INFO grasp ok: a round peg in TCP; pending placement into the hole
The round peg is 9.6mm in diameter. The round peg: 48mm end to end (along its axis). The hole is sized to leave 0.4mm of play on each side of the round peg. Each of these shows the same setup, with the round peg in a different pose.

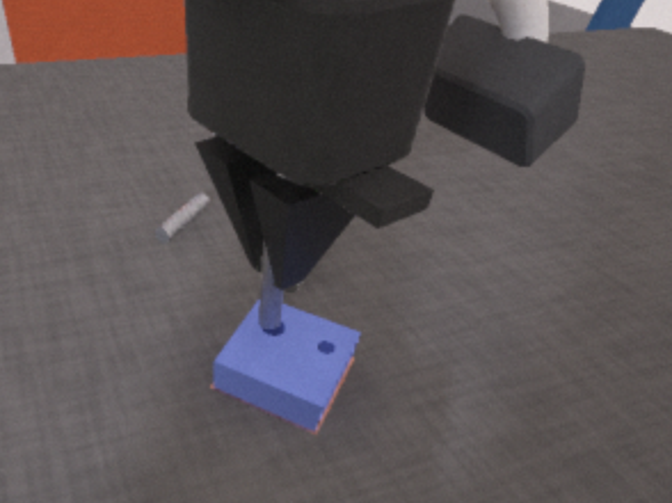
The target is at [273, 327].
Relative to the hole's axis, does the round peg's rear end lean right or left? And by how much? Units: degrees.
2 deg left

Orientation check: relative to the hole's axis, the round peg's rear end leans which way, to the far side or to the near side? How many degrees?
2 deg to the far side

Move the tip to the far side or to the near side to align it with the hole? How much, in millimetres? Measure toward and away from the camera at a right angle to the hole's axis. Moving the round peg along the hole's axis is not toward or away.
1.6 mm to the far side

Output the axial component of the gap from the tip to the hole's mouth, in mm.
4.3

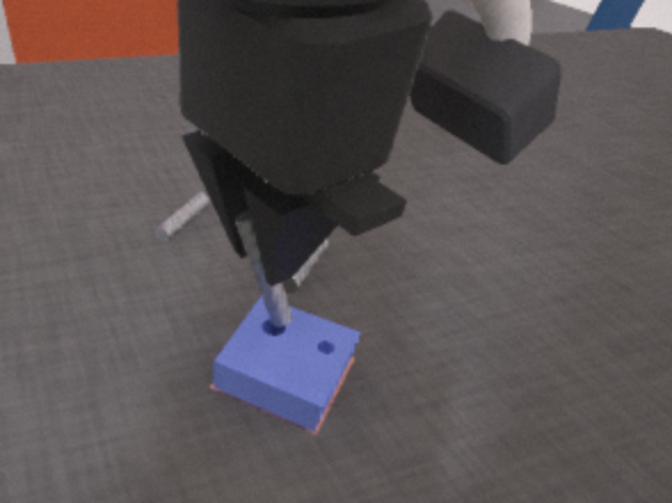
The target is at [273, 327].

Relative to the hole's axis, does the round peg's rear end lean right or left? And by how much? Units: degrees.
24 deg left

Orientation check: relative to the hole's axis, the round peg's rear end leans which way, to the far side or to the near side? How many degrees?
8 deg to the far side

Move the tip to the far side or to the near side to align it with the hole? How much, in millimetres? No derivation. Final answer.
2.9 mm to the near side

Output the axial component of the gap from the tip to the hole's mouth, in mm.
2.2

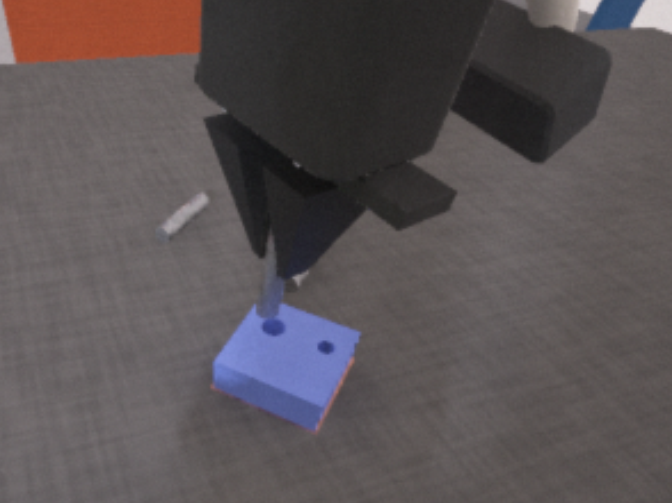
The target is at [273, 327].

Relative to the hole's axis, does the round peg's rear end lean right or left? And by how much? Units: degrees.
2 deg right

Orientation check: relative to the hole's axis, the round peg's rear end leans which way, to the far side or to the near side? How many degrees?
1 deg to the far side

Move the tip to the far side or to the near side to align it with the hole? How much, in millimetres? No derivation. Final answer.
3.2 mm to the far side

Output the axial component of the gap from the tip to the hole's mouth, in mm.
11.6

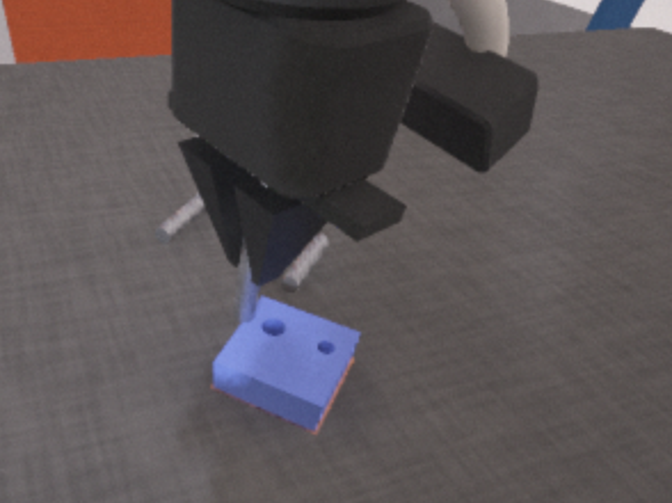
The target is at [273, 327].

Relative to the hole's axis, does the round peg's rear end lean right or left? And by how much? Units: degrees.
3 deg right

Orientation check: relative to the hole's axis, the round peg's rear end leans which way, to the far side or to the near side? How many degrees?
1 deg to the far side

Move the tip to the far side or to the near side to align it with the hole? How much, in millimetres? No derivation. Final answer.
4.7 mm to the near side

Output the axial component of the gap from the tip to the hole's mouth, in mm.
0.4

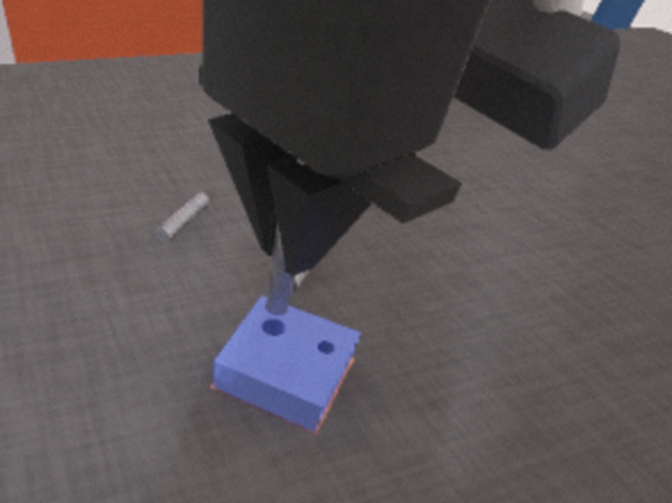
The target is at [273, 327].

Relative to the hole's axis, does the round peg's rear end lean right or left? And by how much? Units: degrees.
0 deg

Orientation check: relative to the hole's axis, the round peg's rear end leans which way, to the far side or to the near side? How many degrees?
0 deg

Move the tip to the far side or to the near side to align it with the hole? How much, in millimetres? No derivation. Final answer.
0.0 mm

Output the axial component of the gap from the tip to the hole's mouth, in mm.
11.3

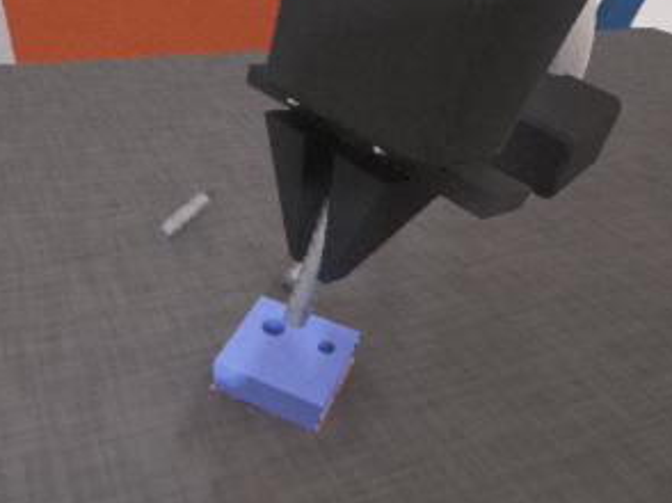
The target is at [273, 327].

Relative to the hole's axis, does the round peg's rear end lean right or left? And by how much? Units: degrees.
8 deg right

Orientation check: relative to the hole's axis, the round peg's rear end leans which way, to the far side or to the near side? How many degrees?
8 deg to the far side

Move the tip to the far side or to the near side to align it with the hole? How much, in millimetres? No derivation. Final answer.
6.9 mm to the far side

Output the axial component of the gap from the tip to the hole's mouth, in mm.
12.5

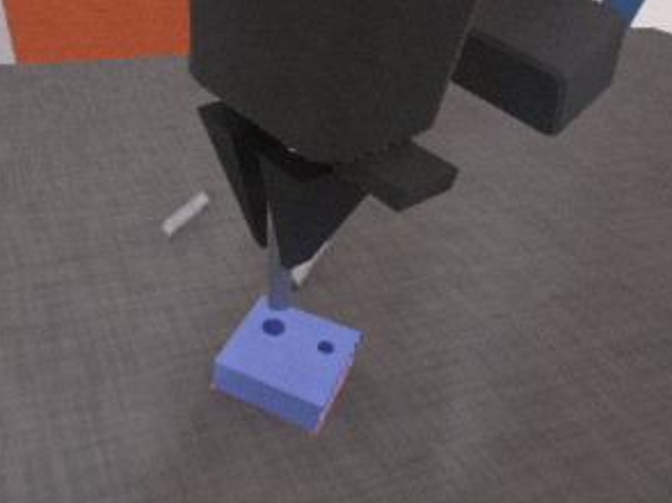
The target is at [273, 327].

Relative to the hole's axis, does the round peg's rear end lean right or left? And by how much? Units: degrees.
6 deg left

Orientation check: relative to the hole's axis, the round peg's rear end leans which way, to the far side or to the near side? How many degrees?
1 deg to the near side

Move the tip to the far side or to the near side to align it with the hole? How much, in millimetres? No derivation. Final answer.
2.5 mm to the far side

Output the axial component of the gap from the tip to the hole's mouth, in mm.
16.1

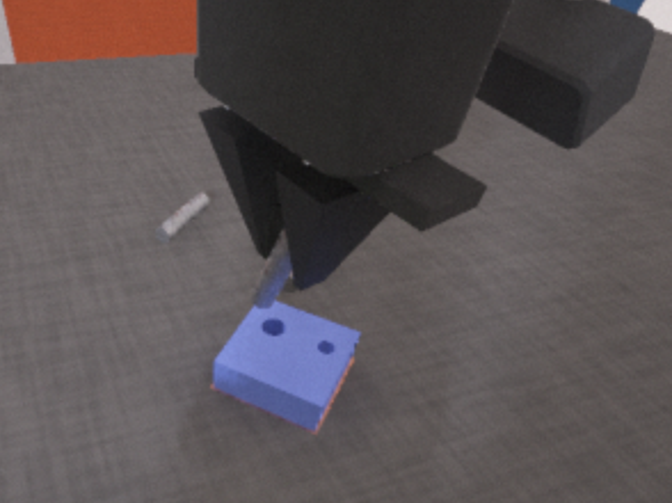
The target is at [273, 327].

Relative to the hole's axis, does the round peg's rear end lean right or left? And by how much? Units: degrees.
13 deg right

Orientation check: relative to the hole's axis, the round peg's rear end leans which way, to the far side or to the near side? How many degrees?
14 deg to the near side

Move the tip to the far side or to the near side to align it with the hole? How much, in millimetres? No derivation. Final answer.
4.7 mm to the far side

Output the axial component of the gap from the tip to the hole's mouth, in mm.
19.3
